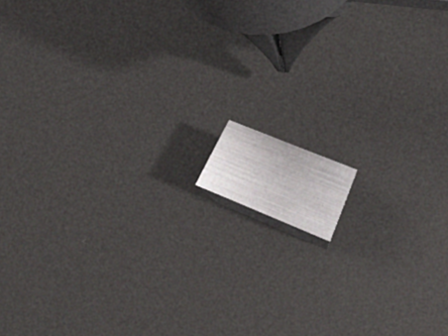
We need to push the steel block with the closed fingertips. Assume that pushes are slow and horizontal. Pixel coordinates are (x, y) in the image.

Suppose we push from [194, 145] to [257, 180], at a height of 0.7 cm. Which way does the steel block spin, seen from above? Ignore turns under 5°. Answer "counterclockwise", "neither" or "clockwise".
neither
